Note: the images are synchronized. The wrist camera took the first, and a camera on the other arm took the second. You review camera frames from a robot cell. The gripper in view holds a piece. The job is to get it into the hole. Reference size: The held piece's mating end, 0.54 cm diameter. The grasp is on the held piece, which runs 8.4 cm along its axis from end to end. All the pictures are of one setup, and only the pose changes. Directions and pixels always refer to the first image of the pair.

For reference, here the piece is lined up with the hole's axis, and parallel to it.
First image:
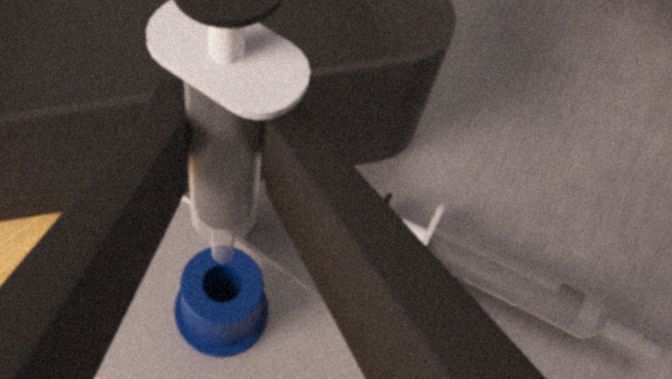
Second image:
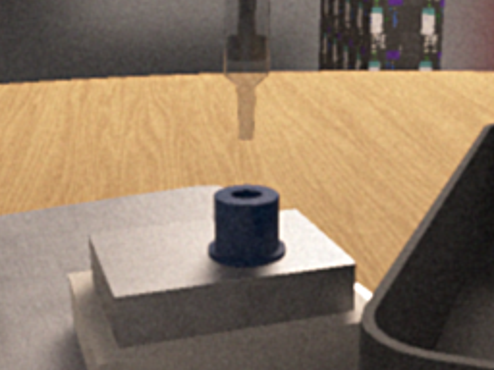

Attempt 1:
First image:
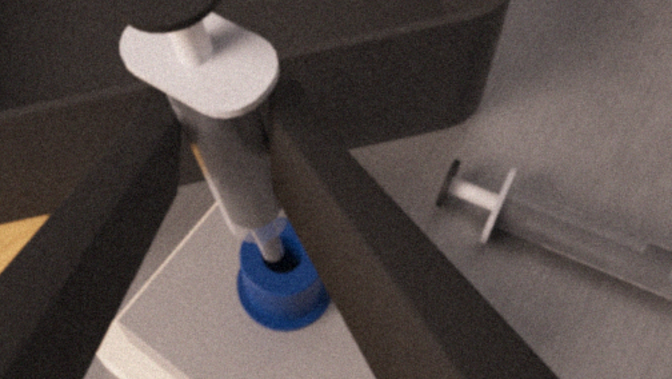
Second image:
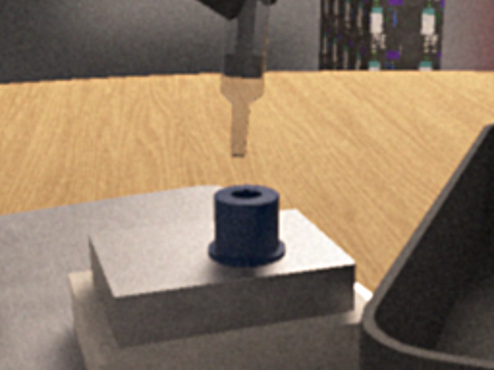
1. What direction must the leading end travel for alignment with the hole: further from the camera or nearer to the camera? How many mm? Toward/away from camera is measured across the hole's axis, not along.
Further, 3.8 mm
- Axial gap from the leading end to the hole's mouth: 10.4 mm

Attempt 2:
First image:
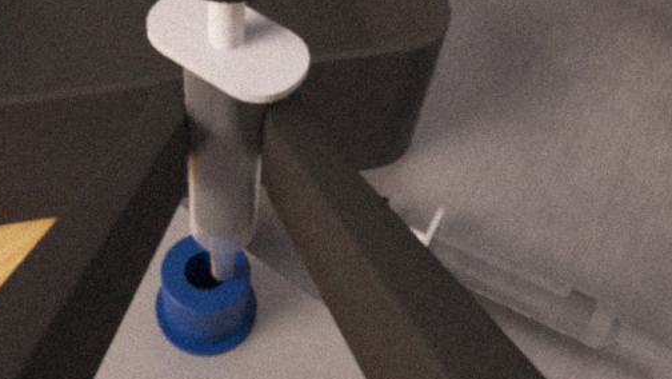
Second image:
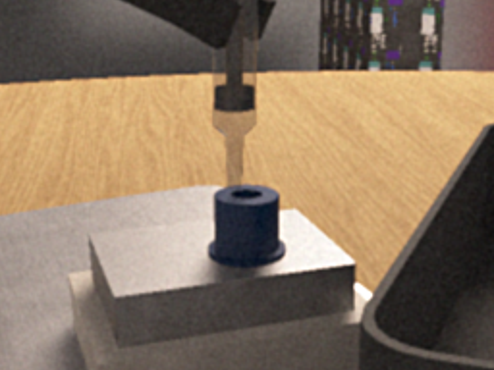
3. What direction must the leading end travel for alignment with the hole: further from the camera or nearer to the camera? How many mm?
Further, 1.6 mm
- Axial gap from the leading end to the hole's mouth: 2.8 mm

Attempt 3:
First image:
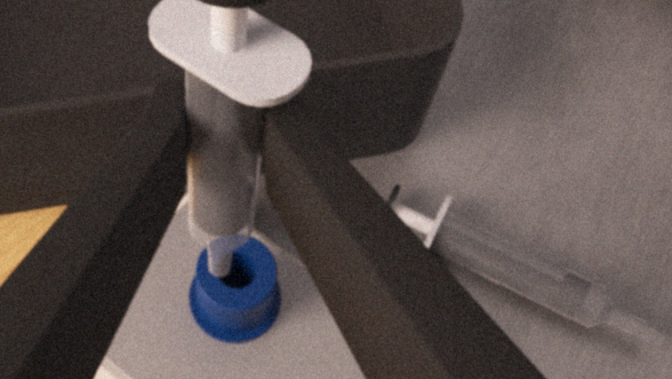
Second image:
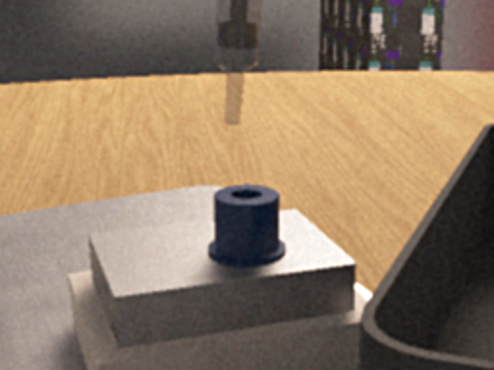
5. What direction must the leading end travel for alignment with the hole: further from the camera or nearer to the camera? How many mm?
Further, 7.7 mm
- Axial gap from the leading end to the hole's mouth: 19.2 mm
